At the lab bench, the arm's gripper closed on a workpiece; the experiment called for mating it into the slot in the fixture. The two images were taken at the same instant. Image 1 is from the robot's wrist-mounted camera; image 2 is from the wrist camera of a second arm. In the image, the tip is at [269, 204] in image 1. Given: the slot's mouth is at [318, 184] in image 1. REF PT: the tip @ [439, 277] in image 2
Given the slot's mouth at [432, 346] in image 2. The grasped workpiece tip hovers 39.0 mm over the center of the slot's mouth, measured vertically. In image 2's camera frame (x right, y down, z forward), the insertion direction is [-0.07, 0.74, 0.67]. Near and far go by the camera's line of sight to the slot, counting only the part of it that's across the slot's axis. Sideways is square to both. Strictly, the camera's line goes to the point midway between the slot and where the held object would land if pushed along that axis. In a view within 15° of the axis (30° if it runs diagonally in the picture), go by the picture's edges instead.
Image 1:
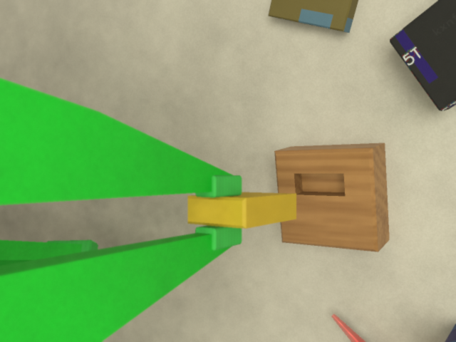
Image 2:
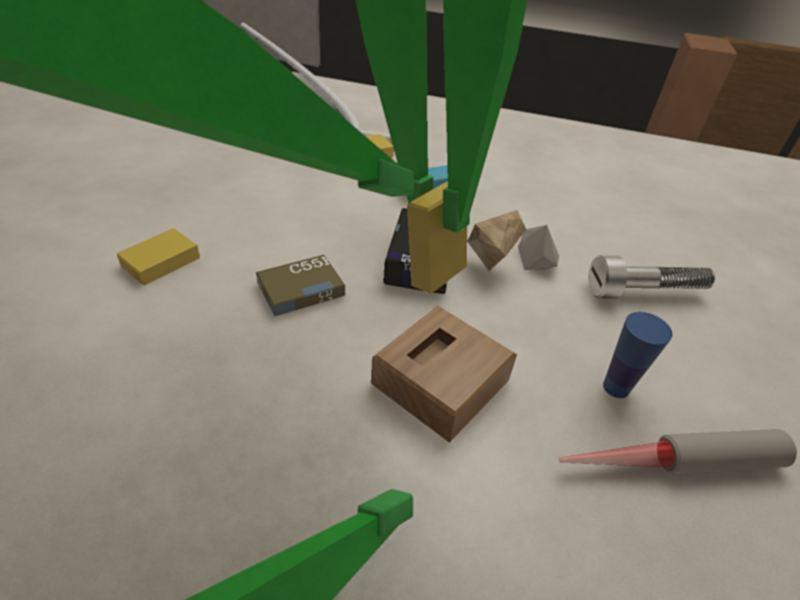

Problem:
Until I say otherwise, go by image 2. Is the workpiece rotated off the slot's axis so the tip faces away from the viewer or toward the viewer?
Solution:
toward
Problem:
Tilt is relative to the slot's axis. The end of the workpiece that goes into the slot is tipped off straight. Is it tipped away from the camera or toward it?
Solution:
toward
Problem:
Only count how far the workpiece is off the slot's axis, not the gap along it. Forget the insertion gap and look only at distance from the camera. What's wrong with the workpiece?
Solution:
Too close to the camera.
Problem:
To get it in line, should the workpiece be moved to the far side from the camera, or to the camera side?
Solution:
To the far side from the camera, 1.8 mm.
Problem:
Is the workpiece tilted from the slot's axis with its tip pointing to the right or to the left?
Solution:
right
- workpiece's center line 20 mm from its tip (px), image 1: [239, 208]
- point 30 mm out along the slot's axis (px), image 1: [286, 199]
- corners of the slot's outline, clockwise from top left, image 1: [294, 173], [343, 173], [345, 196], [295, 194]
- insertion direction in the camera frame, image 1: [0.56, -0.17, 0.81]
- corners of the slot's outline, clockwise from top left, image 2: [405, 355], [439, 327], [457, 338], [424, 367]
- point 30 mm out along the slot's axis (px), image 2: [440, 293]
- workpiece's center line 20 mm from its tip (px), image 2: [438, 229]
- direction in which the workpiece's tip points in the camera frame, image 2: [0.06, 0.81, 0.58]
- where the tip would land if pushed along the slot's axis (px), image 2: [428, 349]
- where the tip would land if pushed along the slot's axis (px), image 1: [314, 184]
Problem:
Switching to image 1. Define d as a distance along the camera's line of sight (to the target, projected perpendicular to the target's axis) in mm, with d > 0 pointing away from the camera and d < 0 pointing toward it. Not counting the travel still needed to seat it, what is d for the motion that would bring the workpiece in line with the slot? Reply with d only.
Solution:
-2.0
